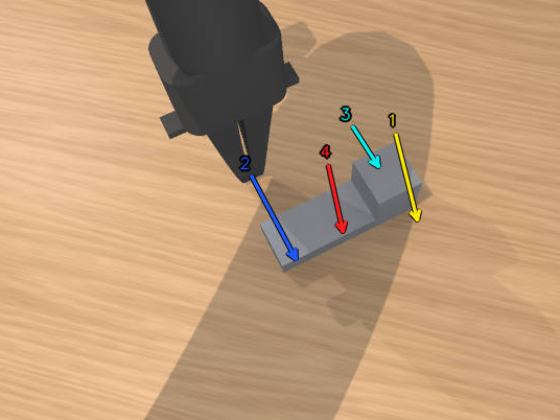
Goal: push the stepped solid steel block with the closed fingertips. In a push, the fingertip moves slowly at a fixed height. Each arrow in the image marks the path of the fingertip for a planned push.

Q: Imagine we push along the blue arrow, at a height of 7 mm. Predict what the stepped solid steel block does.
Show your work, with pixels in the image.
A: The push goes from (251, 176) to (295, 258).
In the image, it goes mostly down.
The center of mass is at (355, 203). Projected to the push's height, it's at (354, 208).
The push's line passes left of the center of mass.
Pushing down, left of the center of mass, turns it counterclockwise.
Answer: It slides, and turns counterclockwise by about 30° (seen from above).
